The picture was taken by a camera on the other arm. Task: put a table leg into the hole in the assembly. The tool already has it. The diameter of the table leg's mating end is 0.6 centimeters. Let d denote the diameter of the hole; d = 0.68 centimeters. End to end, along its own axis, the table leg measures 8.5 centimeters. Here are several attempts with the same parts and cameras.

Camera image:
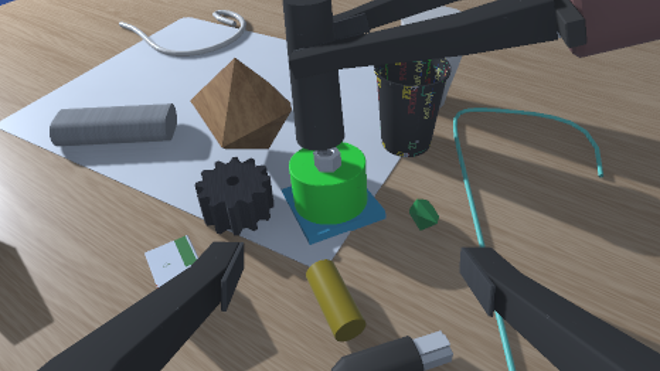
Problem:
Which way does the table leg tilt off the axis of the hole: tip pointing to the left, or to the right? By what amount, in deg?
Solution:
0.0°
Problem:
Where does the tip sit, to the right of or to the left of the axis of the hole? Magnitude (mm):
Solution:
2.6 mm left
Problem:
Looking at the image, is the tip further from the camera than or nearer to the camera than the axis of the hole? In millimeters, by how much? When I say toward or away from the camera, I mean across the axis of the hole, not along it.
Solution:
5.7 mm nearer
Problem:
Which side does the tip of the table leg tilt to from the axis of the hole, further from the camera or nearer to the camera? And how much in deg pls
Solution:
0.0°
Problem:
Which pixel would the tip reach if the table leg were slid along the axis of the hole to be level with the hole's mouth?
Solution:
(322, 158)

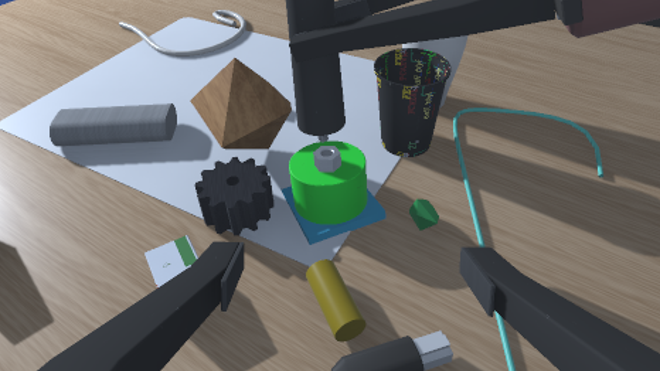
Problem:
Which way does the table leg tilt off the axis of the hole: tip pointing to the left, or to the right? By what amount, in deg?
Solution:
0.0°
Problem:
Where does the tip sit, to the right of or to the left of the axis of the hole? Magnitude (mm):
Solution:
1.3 mm left
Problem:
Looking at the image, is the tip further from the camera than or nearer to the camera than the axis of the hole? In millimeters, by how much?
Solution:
0.4 mm further
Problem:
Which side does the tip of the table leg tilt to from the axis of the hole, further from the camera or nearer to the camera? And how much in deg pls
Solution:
0.1° nearer
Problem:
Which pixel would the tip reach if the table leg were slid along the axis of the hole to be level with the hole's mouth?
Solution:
(324, 152)

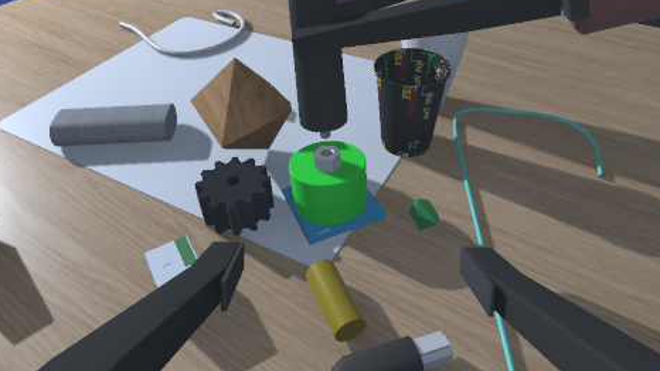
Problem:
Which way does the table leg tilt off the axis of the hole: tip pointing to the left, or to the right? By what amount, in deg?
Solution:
0.0°
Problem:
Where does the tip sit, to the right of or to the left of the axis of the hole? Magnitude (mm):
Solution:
0.0 mm
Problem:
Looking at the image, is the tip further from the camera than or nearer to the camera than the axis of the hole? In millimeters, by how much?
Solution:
0.0 mm
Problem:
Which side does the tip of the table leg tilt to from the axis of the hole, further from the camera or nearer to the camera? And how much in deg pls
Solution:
0.0°
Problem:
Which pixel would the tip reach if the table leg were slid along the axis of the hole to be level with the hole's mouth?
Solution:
(326, 152)

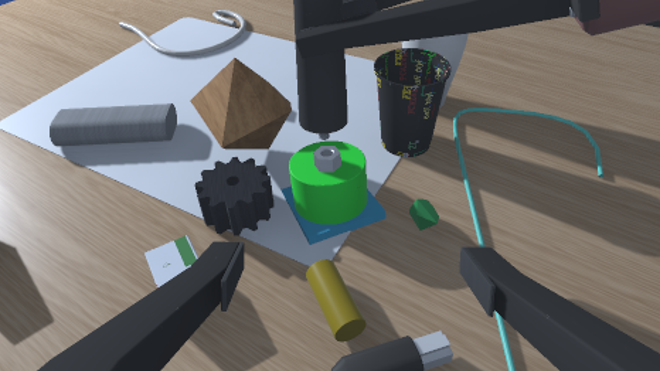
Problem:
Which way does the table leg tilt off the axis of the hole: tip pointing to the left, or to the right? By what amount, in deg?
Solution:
2.3° left
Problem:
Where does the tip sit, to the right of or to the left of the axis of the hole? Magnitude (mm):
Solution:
0.6 mm left
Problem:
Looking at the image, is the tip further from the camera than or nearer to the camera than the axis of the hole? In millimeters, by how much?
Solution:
2.1 mm nearer
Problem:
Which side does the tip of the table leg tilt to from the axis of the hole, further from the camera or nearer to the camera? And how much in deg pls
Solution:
0.5° further
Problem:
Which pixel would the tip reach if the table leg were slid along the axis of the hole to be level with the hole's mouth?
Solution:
(326, 154)
